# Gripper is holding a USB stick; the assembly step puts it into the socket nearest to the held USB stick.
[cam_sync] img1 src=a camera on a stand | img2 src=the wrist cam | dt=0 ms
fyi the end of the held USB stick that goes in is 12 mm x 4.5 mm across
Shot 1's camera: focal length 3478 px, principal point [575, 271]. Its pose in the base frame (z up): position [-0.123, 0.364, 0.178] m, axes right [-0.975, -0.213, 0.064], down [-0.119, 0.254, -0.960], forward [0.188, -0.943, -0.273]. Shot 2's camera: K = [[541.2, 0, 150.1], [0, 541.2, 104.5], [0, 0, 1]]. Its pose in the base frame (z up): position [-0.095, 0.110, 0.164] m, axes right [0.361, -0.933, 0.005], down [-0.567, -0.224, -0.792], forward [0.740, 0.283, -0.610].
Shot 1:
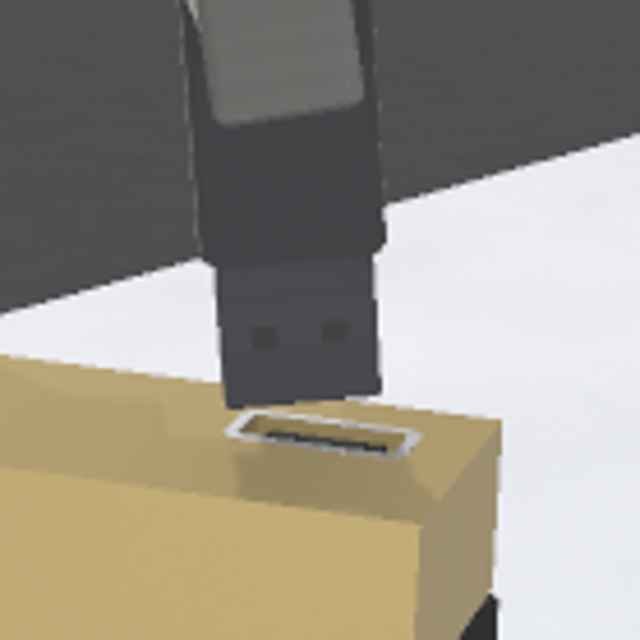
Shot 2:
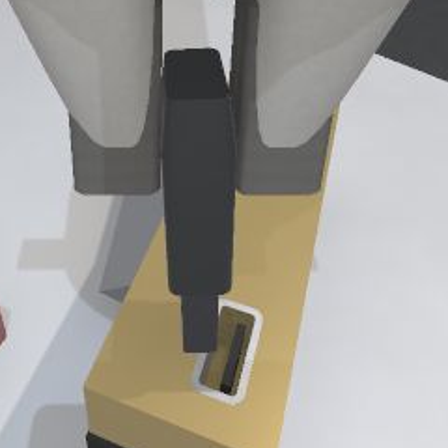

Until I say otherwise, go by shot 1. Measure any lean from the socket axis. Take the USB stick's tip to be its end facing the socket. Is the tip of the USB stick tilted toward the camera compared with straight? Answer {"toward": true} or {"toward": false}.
{"toward": false}
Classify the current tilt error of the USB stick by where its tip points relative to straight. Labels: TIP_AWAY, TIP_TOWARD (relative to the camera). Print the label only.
TIP_AWAY
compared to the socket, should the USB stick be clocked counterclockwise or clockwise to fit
clockwise
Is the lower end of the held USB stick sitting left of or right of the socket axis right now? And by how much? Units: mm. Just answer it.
Left, 1.8 mm
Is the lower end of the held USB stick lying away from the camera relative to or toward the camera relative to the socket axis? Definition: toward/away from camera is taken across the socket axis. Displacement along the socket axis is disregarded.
Toward
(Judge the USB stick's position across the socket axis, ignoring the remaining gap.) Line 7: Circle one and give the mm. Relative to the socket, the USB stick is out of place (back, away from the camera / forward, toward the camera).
Forward, toward the camera, 4.8 mm
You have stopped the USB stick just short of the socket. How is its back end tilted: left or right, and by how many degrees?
Left, 6°
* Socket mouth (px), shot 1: [323, 434]
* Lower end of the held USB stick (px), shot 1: [302, 393]
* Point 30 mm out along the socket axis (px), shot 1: [340, 61]
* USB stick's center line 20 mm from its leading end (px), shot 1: [284, 146]
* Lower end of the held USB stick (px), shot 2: [197, 314]
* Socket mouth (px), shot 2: [228, 348]
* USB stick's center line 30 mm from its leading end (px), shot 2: [195, 139]
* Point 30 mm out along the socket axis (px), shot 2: [254, 205]
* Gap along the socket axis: 4.8 mm
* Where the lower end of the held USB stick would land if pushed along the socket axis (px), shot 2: [195, 333]
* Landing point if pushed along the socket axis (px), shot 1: [299, 452]
